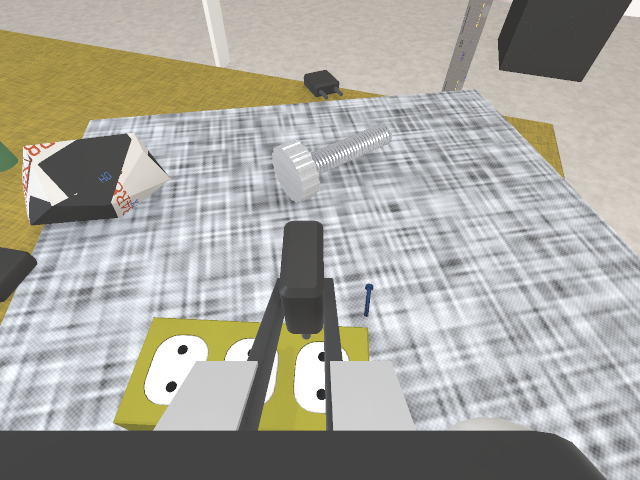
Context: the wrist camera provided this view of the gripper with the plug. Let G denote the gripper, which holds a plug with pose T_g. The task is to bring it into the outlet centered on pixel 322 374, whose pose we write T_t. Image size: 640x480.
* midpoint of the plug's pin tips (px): (306, 315)
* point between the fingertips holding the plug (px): (305, 290)
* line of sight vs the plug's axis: 25°
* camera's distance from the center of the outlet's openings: 18.8 cm
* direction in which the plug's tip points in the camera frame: [0.00, 0.60, 0.80]
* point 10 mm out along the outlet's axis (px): (322, 368)
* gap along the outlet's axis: 0.035 m
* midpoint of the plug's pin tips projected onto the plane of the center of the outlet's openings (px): (307, 345)
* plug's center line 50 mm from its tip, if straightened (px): (305, 250)
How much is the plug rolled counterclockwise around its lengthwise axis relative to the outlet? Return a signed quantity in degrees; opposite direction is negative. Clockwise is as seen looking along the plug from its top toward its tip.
2
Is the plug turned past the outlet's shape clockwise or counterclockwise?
counterclockwise
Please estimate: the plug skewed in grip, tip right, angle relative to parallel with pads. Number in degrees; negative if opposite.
0
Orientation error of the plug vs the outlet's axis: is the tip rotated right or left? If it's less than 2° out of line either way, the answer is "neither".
neither
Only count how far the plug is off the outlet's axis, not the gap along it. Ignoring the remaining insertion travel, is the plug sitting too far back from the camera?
Yes.
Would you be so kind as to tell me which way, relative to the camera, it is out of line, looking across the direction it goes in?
Away from the camera
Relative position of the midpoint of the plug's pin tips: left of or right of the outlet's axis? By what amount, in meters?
left, 0.008 m
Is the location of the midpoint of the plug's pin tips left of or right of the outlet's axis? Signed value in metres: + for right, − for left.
-0.008
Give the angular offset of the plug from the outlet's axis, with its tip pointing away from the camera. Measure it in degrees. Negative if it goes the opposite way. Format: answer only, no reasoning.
2
